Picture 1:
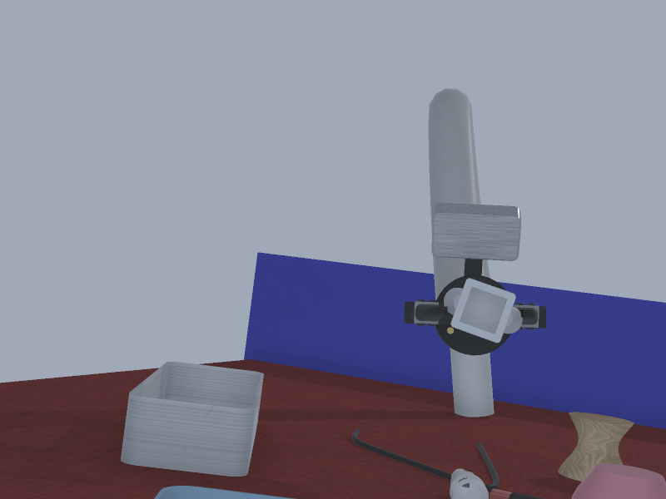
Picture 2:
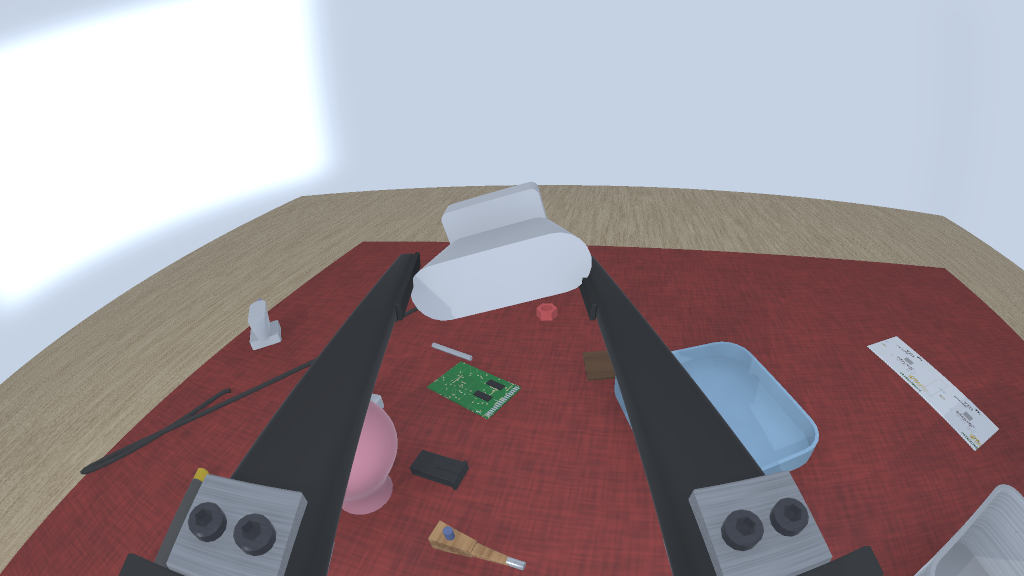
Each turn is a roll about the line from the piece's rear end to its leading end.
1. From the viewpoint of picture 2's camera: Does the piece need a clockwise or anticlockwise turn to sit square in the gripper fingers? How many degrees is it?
Clockwise, 18°
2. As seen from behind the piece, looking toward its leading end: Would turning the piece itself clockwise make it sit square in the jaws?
Yes
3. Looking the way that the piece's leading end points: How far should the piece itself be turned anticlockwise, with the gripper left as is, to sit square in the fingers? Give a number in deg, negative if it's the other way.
-18
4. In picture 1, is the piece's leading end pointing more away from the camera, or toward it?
Toward
